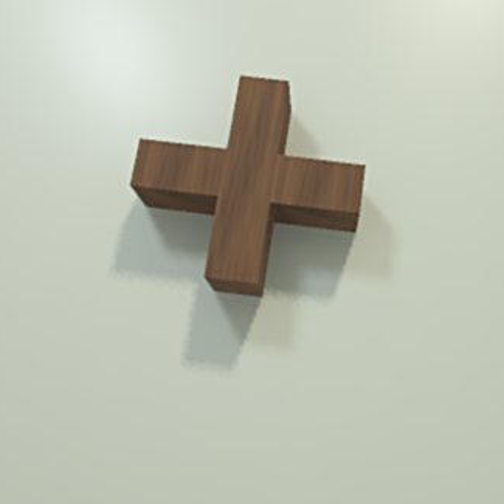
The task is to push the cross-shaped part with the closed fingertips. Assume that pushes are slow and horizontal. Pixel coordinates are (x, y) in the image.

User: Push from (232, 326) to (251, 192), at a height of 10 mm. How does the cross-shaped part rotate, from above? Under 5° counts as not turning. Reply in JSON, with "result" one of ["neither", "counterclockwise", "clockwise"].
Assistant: {"result": "neither"}
